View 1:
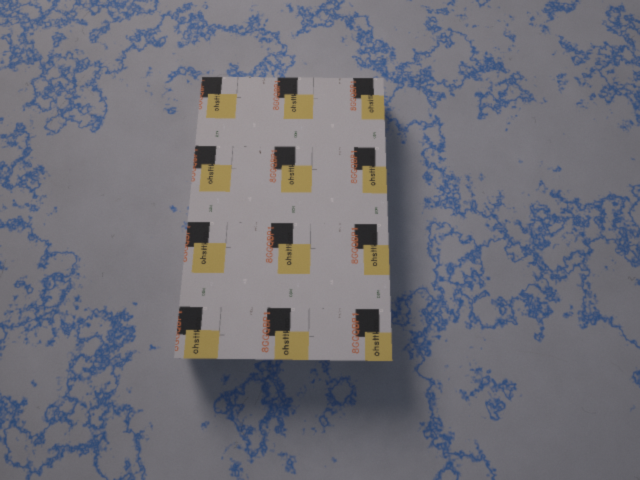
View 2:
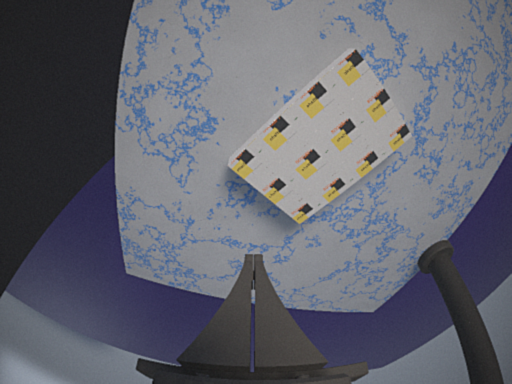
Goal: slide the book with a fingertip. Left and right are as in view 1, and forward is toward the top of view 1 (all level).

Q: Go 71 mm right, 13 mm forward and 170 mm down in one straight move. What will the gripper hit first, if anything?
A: The book
